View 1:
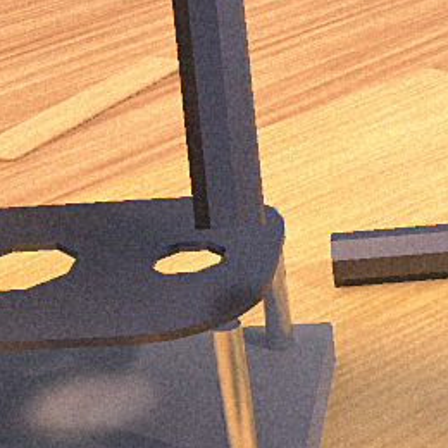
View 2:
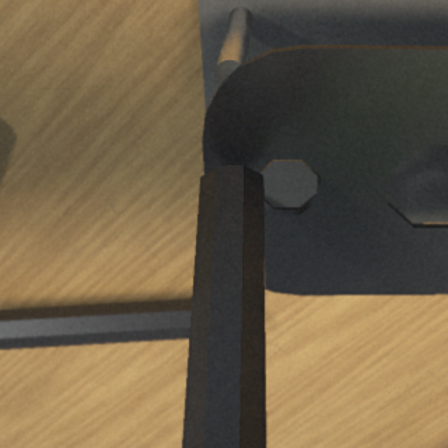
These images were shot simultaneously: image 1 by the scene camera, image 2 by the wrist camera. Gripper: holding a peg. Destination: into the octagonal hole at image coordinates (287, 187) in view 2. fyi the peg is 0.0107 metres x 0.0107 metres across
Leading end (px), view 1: (230, 226)
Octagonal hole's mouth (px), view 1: (186, 256)
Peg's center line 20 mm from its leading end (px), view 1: (218, 101)
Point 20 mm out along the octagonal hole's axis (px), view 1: (169, 143)
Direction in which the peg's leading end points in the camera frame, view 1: [0.10, 0.99, 0.05]
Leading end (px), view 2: (232, 183)
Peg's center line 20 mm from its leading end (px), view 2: (229, 290)
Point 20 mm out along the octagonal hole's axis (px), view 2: (286, 259)
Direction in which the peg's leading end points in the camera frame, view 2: [-0.06, -0.77, 0.64]
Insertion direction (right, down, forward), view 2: [-0.04, -0.50, 0.87]
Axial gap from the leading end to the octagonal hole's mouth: 7.5 mm
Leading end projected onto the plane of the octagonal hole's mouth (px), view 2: (236, 160)
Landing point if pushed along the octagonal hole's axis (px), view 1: (236, 269)
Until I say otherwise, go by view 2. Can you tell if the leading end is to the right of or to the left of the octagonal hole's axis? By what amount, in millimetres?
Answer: 9.8 mm left
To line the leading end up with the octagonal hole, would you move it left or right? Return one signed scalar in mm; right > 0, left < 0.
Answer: 9.8
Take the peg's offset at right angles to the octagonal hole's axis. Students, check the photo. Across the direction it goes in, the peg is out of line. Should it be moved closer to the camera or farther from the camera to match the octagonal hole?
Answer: Farther
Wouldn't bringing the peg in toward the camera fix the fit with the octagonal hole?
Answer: No
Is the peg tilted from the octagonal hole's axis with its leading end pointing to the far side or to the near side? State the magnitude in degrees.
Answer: 20° to the near side
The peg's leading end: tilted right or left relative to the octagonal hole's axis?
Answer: Left
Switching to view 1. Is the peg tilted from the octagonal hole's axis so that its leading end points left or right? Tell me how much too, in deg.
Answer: 2° left
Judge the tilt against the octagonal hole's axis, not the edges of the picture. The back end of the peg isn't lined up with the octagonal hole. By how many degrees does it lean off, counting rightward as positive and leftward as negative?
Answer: +2°
